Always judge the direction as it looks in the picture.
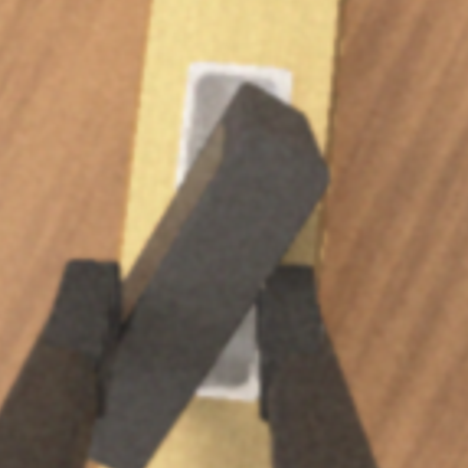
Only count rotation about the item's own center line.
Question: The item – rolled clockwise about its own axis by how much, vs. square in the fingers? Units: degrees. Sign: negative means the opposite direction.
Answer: +29
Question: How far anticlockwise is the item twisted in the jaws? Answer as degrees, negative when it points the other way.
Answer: -29
